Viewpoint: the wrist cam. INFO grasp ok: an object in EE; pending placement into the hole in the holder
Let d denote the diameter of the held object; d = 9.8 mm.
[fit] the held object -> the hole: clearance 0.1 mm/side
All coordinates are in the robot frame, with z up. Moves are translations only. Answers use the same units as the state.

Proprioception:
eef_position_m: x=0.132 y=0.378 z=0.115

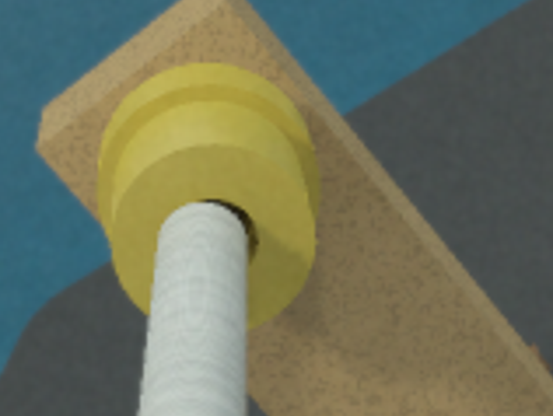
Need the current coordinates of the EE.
x=0.132 y=0.378 z=0.115
